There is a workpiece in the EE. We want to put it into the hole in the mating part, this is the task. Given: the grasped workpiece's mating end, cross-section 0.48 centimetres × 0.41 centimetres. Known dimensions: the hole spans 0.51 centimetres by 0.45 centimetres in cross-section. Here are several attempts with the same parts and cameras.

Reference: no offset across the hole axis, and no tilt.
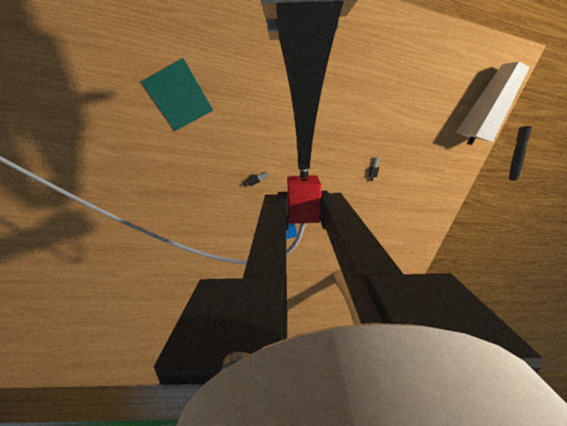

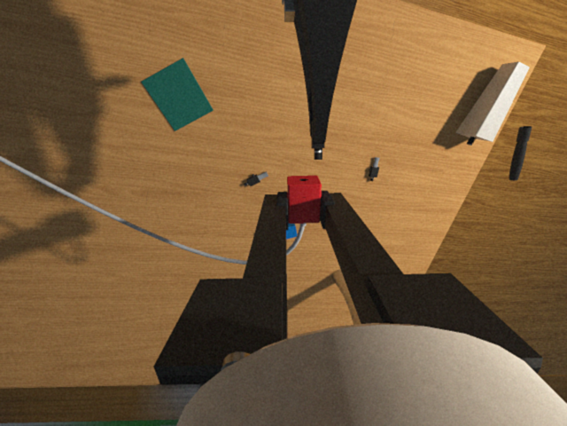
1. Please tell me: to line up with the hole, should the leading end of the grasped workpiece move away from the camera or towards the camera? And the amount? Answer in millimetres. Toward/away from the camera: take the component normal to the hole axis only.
towards, 4 mm
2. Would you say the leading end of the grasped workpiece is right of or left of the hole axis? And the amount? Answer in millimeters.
right, 8 mm
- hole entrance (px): (303, 179)
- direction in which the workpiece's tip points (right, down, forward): [0.03, 0.96, 0.27]

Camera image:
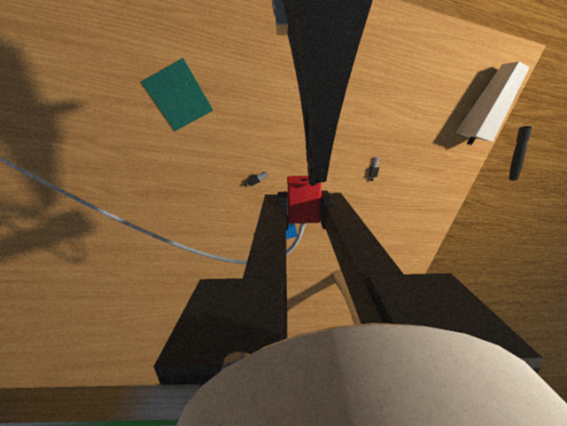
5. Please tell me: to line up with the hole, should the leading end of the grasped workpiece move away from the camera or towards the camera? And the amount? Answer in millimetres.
away, 10 mm
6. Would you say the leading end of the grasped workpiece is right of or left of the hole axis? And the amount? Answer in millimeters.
right, 5 mm
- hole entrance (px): (303, 179)
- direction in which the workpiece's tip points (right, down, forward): [0.01, 0.54, 0.84]

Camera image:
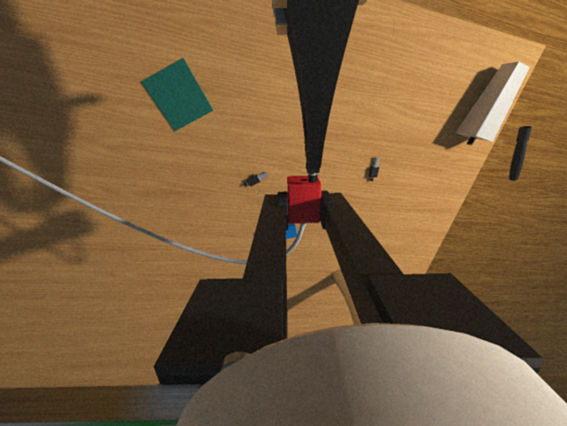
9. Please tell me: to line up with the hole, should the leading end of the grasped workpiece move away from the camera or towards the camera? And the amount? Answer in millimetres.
away, 9 mm
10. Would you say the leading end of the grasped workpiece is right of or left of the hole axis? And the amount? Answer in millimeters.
right, 5 mm
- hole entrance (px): (303, 179)
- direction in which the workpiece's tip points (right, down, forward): [0.02, 0.89, 0.45]

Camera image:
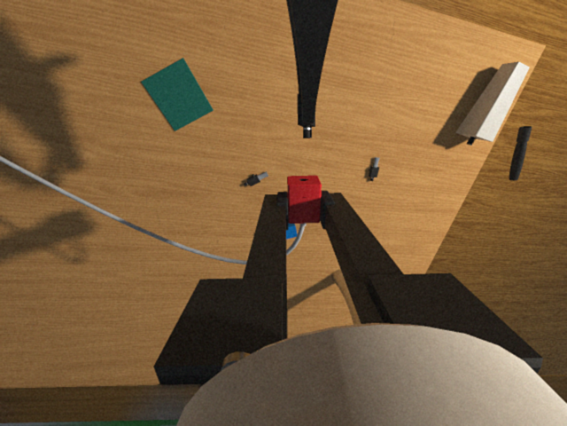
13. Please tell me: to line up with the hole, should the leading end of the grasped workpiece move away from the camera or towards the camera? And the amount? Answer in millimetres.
away, 1 mm
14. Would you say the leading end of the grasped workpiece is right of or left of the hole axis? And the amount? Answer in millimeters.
right, 2 mm
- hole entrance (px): (303, 179)
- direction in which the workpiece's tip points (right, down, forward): [0.02, 0.98, 0.18]

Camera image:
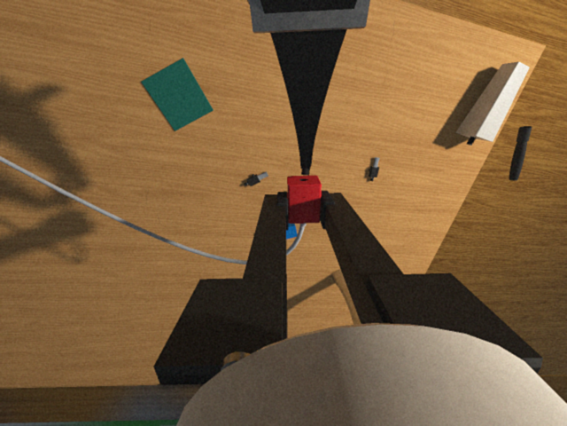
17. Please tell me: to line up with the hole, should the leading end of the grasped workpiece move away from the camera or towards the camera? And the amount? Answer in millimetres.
towards, 2 mm
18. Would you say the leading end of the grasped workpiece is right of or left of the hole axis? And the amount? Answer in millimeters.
right, 1 mm
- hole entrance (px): (303, 179)
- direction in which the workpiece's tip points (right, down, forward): [-0.08, 0.93, 0.36]

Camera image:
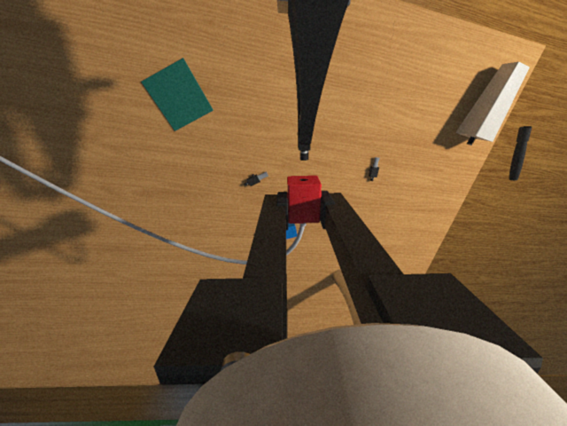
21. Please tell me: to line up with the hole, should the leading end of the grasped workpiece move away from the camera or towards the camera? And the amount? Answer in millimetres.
0 mm
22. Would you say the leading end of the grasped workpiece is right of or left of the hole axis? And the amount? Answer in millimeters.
0 mm
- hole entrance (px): (303, 179)
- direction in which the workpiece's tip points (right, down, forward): [0.03, 0.90, 0.43]
